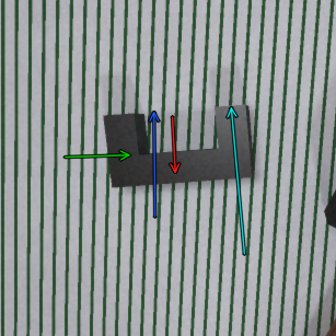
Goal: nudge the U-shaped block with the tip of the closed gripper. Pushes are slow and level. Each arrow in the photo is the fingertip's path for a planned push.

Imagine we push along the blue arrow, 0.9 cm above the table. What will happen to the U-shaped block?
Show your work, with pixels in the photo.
The push goes from (155, 216) to (154, 112).
In the photo, it goes mostly up.
The center of mass is at (182, 153).
The push's line passes left of the center of mass.
Pushing up, left of the center of mass, turns it clockwise.
Answer: It slides, and turns clockwise by about 50° (seen from above).
